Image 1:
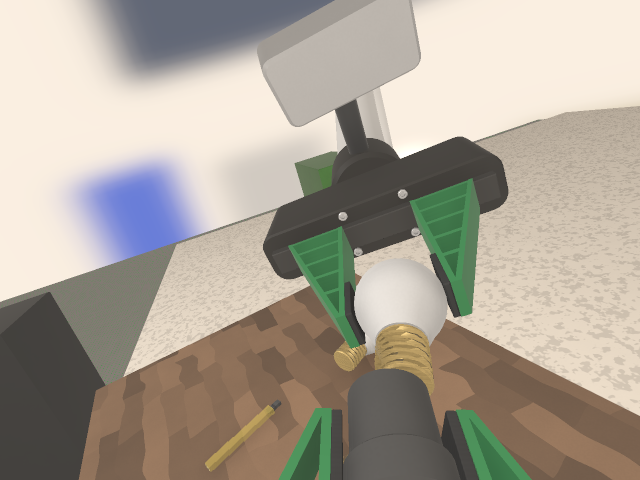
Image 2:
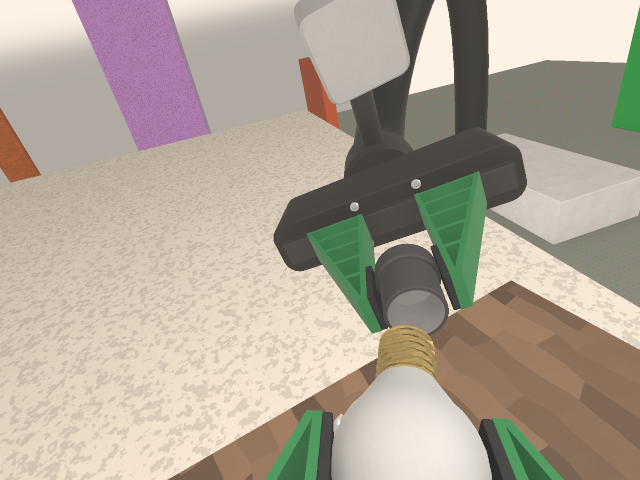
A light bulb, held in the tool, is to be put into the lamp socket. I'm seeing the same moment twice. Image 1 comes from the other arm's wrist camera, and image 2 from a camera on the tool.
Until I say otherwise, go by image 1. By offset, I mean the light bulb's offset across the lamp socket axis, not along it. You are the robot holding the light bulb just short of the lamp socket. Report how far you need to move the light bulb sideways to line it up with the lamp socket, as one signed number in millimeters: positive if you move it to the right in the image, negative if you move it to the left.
-4.8 mm

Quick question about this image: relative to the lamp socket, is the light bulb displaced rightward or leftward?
It's displaced rightward.

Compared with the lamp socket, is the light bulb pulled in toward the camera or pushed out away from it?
Pushed out

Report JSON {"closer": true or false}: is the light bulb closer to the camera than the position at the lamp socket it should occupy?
{"closer": false}

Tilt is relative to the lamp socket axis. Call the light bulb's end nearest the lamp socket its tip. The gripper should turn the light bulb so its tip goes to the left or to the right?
So the tip goes to the right.

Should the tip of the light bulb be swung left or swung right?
It should be swung right.
